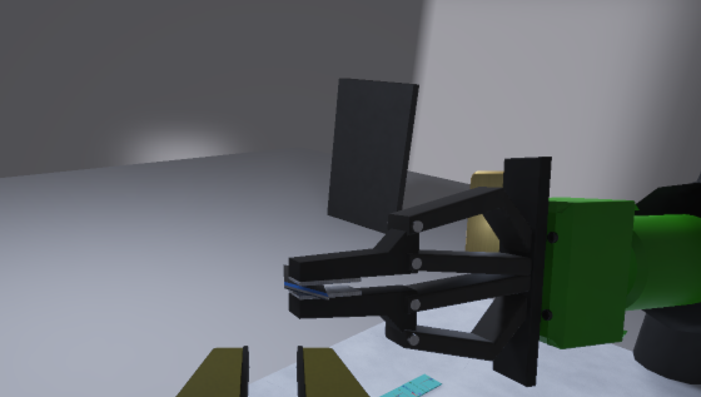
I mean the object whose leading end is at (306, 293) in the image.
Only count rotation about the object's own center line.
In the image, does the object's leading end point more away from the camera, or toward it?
Toward

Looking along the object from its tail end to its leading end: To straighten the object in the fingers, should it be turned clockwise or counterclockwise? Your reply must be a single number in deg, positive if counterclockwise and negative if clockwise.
-16

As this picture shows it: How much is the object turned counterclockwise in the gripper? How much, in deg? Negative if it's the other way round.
-16
